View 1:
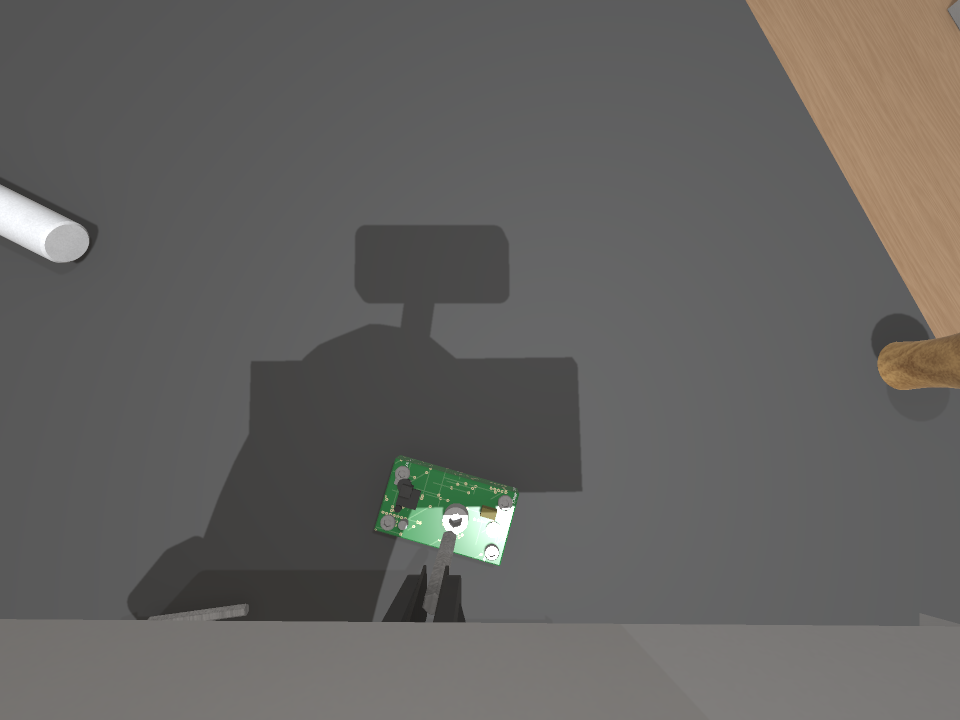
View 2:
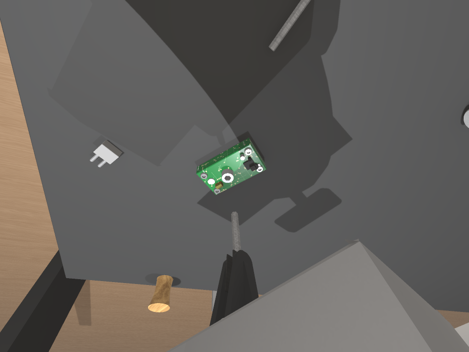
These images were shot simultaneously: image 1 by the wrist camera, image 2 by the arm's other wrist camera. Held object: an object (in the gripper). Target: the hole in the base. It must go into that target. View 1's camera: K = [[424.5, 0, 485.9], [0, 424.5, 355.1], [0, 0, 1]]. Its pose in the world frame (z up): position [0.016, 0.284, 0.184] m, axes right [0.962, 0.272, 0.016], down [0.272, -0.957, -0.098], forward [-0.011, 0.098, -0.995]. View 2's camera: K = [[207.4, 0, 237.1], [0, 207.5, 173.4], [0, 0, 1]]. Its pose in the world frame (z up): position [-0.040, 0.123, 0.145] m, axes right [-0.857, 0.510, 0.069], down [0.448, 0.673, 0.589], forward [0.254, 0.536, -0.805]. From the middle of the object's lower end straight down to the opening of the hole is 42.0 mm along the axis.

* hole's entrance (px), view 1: (455, 520)
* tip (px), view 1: (449, 537)
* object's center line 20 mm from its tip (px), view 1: (443, 560)
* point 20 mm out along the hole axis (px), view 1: (452, 534)
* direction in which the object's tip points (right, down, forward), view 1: [0.00, 0.07, 1.00]
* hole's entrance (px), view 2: (227, 178)
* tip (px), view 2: (234, 213)
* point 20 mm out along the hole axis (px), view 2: (228, 191)
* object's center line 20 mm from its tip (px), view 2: (235, 233)
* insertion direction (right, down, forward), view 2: [-0.07, -0.59, 0.81]
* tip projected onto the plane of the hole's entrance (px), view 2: (232, 181)
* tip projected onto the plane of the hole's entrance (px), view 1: (456, 506)
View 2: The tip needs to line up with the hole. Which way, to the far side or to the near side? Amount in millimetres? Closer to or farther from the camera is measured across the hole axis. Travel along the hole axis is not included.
4.4 mm to the near side
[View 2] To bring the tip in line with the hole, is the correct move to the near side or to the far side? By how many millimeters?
4.4 mm to the near side
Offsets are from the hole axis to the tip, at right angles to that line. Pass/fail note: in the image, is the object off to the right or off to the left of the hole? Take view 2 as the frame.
Off to the right
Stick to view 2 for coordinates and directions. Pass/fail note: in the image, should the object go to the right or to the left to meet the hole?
To the left
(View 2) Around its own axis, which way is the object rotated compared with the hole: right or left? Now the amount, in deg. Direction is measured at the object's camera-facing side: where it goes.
4.1° left
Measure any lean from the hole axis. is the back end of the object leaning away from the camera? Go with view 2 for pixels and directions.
no
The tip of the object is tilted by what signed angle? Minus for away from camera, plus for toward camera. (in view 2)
-1.9°
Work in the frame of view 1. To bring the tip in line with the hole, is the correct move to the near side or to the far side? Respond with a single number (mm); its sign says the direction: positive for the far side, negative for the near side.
5.9
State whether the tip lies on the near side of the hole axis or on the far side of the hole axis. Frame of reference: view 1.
near side
